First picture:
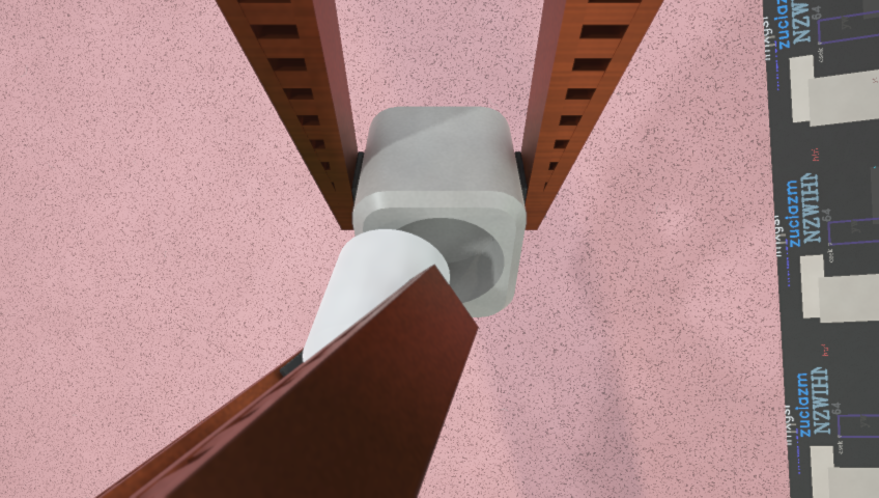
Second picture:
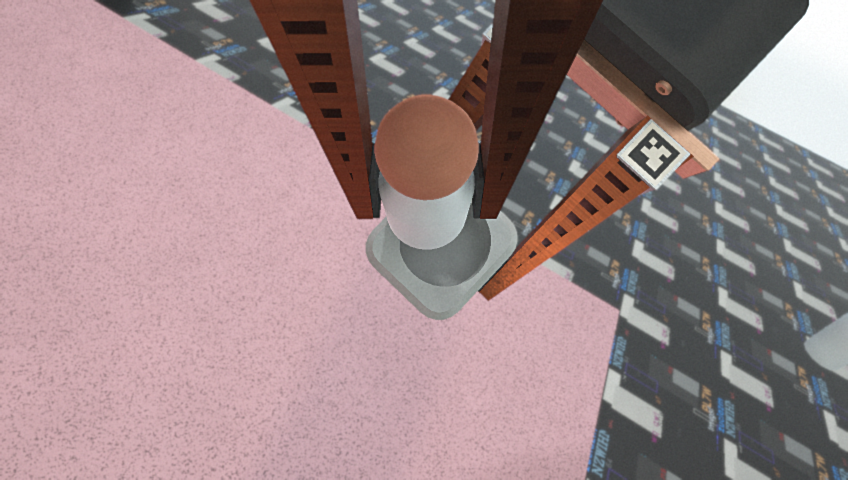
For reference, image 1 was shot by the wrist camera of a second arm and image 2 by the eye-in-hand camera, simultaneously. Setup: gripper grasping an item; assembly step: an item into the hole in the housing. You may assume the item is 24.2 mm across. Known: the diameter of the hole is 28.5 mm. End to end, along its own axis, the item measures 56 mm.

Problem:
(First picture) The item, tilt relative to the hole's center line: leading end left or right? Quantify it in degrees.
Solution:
right, 6 degrees
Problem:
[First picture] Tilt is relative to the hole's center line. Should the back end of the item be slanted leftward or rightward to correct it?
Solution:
It should be slanted rightward.
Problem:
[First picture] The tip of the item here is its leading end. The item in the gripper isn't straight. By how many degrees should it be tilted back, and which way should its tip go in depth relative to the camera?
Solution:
3°, tip toward the camera
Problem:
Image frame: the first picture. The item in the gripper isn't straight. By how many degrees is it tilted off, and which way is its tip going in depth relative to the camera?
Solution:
3°, tip away from the camera
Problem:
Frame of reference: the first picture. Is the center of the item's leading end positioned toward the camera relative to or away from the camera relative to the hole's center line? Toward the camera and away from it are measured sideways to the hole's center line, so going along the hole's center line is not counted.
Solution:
toward
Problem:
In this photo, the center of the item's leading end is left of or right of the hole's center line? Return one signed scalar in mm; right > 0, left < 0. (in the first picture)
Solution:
-10.1
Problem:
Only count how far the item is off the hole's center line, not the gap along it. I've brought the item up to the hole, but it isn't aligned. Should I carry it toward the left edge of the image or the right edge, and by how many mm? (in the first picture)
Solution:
The right edge, 10.1 mm
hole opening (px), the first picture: [440, 265]
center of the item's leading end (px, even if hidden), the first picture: [394, 271]
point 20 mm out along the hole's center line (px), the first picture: [440, 340]
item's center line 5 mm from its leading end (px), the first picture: [390, 288]
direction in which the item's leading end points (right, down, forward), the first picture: [0.10, -0.65, 0.75]
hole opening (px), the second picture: [444, 240]
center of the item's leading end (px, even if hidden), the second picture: [426, 210]
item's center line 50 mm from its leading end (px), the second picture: [426, 137]
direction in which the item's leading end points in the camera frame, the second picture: [0.01, 0.23, 0.97]
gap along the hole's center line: 3.8 mm
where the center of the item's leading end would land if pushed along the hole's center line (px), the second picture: [426, 212]
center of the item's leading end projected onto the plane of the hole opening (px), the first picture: [395, 258]
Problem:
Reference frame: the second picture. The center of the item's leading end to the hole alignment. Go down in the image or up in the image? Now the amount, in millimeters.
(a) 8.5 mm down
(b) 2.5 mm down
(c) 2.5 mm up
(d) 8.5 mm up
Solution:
a
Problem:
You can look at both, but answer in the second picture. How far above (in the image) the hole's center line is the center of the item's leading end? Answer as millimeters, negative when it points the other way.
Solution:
8.5
